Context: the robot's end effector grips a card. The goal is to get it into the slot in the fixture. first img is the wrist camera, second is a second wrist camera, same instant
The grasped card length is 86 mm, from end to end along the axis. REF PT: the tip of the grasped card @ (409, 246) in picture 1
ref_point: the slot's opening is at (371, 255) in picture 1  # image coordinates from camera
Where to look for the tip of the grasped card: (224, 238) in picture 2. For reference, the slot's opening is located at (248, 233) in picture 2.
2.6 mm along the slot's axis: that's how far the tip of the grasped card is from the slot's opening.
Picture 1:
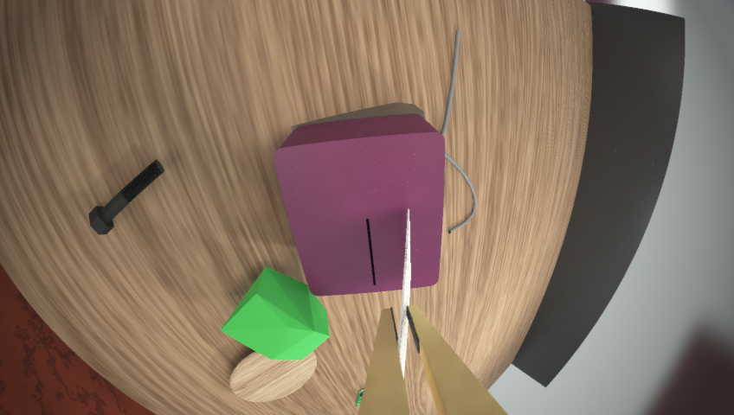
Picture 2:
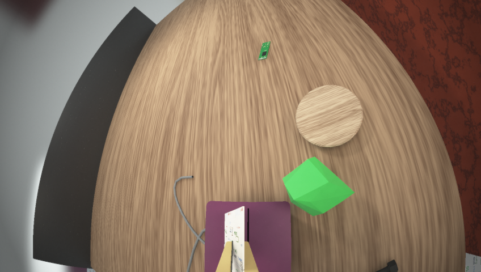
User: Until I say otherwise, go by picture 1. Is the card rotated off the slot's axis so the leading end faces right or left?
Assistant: right

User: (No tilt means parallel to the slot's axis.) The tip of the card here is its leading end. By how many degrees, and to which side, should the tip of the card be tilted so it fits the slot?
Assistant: 10° to the left

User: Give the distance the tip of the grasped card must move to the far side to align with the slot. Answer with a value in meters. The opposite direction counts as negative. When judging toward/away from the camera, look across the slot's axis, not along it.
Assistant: 0.004

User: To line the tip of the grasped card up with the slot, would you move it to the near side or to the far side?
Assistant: far side

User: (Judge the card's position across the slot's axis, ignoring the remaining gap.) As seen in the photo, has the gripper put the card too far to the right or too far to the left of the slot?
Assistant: It has put it too far to the right.

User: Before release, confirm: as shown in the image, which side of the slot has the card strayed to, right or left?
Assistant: Right
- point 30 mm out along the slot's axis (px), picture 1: (373, 288)
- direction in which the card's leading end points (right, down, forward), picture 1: [0.15, -0.52, 0.84]
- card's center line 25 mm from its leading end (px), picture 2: (228, 240)
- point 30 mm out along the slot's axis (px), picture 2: (250, 235)
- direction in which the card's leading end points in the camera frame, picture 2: [-0.21, 0.45, 0.87]
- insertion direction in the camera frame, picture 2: [-0.03, 0.44, 0.90]
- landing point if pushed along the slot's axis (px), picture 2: (225, 238)
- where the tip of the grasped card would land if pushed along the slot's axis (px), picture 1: (408, 243)

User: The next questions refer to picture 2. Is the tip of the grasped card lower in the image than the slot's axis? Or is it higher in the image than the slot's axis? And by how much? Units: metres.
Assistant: lower, 0.006 m

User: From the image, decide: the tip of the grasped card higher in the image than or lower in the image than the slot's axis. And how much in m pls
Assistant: lower, 0.006 m

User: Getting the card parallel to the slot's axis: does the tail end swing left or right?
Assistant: left

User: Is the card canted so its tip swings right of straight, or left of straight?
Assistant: Left
